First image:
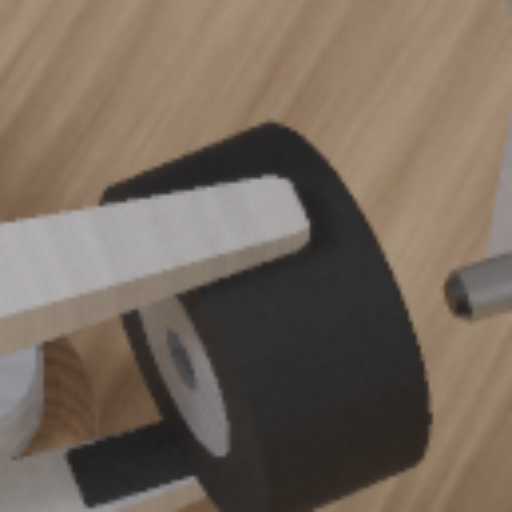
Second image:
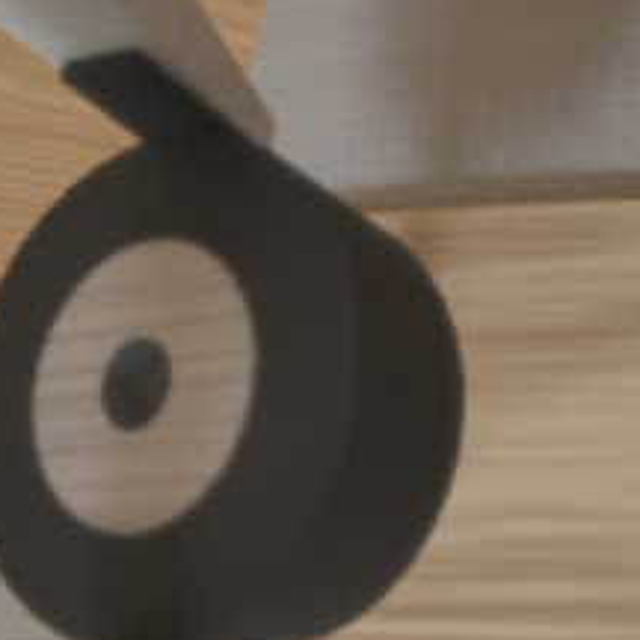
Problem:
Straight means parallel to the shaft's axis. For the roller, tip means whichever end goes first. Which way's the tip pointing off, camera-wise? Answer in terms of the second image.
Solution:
Toward the camera.
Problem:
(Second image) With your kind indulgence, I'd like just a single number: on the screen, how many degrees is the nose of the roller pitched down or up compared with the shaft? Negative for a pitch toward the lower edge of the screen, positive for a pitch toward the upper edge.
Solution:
+2.0°
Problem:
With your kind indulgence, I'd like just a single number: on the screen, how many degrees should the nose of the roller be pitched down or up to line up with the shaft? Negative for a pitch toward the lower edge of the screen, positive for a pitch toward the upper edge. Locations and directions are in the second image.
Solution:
-2.0°
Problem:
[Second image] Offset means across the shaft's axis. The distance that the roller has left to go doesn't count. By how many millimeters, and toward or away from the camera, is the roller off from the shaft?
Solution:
4.5 mm toward the camera.
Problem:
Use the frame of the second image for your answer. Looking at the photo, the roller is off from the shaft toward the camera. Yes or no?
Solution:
Yes
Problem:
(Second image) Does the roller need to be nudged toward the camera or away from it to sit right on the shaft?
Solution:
Away from it
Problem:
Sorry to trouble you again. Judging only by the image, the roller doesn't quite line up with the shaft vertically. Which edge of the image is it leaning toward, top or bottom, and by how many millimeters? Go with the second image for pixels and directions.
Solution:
Top, 2.9 mm
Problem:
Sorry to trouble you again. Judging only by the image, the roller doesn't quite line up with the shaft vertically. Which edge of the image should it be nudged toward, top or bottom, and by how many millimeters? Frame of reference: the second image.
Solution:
Bottom, 2.9 mm
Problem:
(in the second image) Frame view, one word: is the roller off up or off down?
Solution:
up
